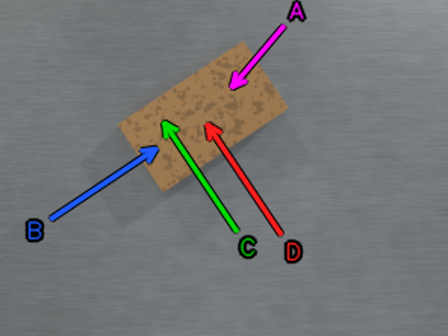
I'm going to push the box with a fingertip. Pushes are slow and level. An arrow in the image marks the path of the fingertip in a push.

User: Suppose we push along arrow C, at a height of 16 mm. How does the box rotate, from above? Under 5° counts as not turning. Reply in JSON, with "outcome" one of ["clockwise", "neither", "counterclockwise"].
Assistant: {"outcome": "clockwise"}
